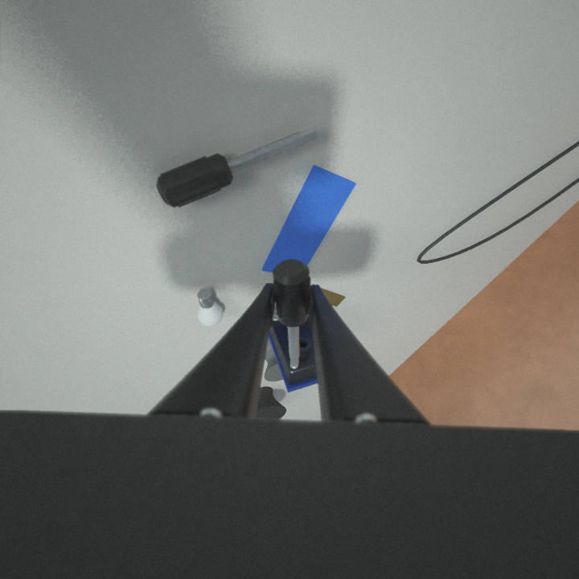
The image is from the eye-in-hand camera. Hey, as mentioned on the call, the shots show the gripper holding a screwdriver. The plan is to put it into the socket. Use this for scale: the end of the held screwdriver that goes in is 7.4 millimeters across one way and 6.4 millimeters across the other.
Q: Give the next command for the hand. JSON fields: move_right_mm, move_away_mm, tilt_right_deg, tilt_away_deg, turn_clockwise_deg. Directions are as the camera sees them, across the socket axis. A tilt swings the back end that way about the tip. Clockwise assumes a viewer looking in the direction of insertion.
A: {"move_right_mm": 5.3, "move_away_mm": 18.5, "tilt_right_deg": 2, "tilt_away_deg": 4, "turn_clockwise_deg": -20}
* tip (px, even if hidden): (294, 361)
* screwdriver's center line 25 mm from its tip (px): (294, 344)
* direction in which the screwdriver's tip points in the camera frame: [0.03, 0.66, 0.75]
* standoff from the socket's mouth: 2.5 mm
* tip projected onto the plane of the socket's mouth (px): (294, 363)
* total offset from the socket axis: 19.3 mm
